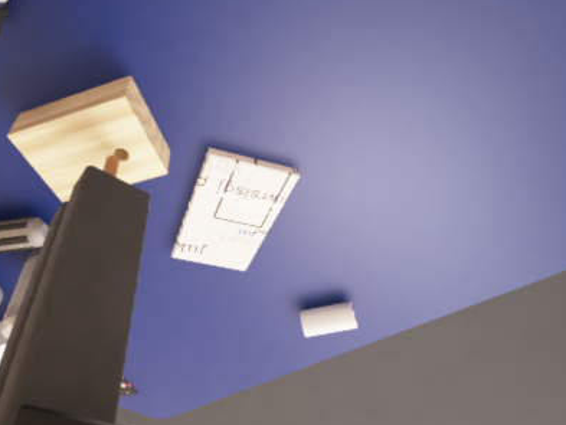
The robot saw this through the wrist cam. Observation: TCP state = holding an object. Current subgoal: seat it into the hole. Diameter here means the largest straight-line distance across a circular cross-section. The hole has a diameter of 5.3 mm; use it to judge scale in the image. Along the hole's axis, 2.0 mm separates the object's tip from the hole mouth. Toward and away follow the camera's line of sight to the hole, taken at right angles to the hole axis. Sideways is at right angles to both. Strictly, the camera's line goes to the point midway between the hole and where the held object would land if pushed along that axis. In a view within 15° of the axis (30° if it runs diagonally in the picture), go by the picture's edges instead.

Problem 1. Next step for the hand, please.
Move the object 2.1 mm to the right and 0.6 mm further from the camera. Then slide it straight in.
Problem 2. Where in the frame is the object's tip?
(114, 155)
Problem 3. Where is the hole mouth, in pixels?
(120, 155)
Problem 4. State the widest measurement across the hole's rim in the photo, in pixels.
16 px
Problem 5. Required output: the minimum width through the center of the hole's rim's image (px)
12 px
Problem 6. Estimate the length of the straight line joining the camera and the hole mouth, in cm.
15.3 cm
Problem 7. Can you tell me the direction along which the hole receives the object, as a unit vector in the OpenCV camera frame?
[0.00, -0.73, 0.69]
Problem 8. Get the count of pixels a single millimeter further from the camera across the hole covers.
2.3
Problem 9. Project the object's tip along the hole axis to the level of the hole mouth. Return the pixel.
(115, 152)
